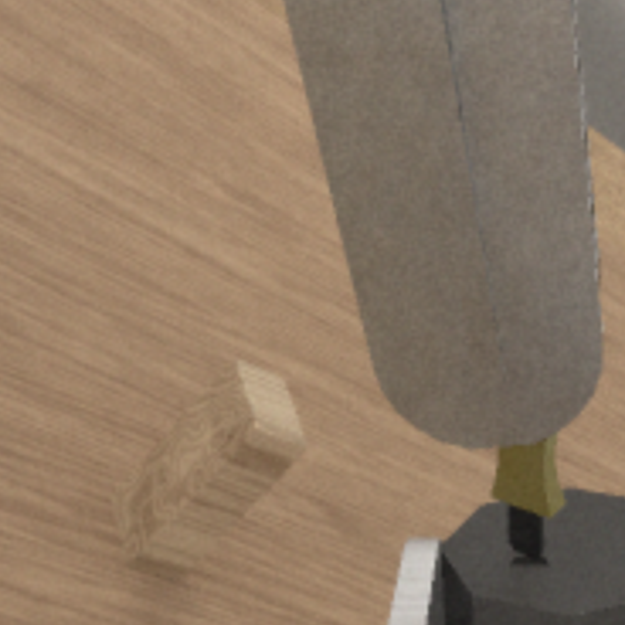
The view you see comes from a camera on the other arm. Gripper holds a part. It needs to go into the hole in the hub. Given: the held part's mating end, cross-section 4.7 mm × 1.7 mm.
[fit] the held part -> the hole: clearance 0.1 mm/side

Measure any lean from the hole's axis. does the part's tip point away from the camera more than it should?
yes
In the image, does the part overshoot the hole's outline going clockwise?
Yes.
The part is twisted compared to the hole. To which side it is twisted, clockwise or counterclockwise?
Clockwise
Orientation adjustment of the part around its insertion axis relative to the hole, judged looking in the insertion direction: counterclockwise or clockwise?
counterclockwise
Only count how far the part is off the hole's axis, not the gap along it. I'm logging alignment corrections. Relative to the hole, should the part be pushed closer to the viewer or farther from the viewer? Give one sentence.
It should be pushed closer to the viewer.
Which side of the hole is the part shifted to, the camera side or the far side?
The far side, 1.3 mm.
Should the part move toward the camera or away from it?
toward
